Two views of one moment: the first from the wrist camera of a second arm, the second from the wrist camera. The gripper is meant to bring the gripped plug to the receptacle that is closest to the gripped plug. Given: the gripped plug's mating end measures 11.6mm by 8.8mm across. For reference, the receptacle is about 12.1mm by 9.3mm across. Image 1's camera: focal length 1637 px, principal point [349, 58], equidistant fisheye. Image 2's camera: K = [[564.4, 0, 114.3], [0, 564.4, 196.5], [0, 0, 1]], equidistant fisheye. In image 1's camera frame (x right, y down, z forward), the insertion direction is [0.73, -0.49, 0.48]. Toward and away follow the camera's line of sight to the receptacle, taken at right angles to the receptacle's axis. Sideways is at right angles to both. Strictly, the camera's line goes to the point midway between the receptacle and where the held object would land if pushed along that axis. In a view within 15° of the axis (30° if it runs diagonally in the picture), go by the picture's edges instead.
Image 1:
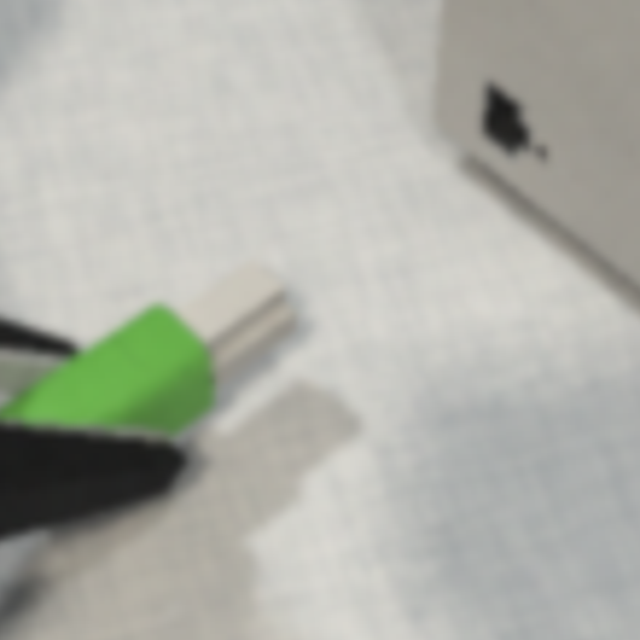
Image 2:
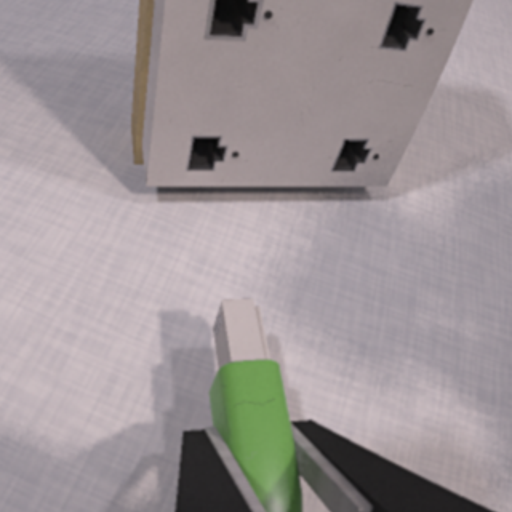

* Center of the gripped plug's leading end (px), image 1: [270, 296]
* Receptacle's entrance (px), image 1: [501, 120]
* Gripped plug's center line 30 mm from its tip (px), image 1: [98, 416]
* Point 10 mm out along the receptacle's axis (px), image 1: [455, 154]
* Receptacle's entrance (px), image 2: [203, 153]
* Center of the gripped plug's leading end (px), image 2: [232, 313]
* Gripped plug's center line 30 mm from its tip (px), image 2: [253, 448]
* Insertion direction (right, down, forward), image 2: [-0.03, -0.75, 0.66]
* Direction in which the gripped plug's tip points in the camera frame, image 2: [-0.03, -0.73, 0.68]
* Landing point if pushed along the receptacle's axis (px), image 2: [203, 158]
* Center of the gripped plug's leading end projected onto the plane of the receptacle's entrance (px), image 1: [501, 127]
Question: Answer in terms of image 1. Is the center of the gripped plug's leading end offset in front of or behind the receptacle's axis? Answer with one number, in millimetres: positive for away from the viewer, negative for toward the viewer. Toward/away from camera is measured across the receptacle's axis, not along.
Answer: 1.4
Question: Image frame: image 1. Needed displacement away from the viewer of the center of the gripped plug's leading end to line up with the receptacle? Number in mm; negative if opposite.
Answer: -1.4
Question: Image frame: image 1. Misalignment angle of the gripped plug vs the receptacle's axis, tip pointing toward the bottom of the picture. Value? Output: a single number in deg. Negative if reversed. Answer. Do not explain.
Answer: 1
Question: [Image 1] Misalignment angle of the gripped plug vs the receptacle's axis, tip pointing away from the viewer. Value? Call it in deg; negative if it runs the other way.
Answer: 1
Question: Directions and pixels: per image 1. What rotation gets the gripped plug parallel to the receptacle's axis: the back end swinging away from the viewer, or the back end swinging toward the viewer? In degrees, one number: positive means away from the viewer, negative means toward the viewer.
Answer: 1
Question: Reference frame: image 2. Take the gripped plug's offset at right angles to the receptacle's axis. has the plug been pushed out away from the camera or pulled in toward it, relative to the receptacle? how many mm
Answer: pushed out away from the camera, 1.5 mm
